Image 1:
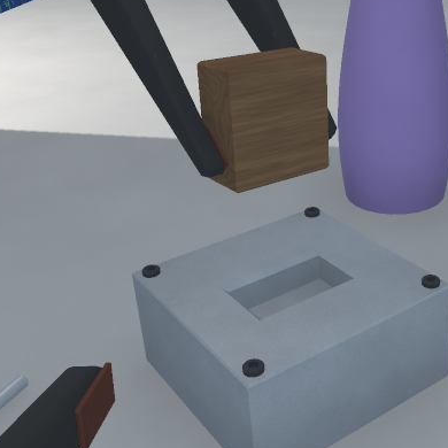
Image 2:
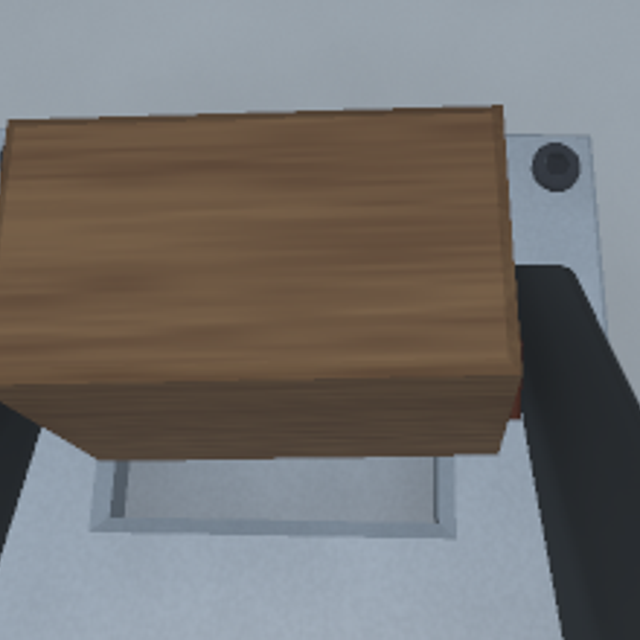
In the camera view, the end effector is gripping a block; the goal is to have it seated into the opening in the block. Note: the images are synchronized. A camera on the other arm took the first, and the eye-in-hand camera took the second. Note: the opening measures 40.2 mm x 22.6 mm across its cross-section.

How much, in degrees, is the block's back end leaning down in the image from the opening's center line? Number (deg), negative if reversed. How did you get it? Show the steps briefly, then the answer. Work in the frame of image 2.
Bottom at (299, 354)
30 mm back along its center line: (263, 271)
If it were straight, that would be at (283, 253)
The difference has a component of 17.8 px down in the image
At about 12.92 px/mm, that's 17.8 / 12.92 = 1.4 mm
Its back end leans asin(1.4 / 30) = 3° that way, so its bottom points up in the image
Answer: +3
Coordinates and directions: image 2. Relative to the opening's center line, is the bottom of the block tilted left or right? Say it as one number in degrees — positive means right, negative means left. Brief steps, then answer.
Bottom at (299, 354)
30 mm back along its center line: (263, 271)
If it were straight, that would be at (283, 253)
The difference has a component of 20.2 px left
At about 13.18 px/mm, that's 20.2 / 13.18 = 1.5 mm
Its back end leans asin(1.5 / 30) = 3° that way, so its bottom points right
Answer: +3
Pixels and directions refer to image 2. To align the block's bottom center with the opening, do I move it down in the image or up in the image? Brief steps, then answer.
Bottom at (299, 354), opening at (277, 420)
Gap along the axis ≈ 43.0 mm
Pushed straight in, it lands at (313, 443)
Its miss has a component of 23.0 px down in the image
Scale that way ≈ 8.41 px/mm
Offset = 23.0 / 8.41 = 2.7 mm
Answer: up
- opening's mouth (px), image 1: (292, 280)
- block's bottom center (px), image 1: (268, 173)
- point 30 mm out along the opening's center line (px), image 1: (287, 206)
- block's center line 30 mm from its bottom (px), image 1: (264, 86)
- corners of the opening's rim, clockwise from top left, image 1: (227, 287), (318, 251), (354, 274), (261, 315)
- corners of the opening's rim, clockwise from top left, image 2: (126, 327), (436, 331), (439, 520), (106, 514)
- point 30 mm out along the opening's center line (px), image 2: (261, 359)
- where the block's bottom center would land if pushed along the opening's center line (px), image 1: (277, 282)
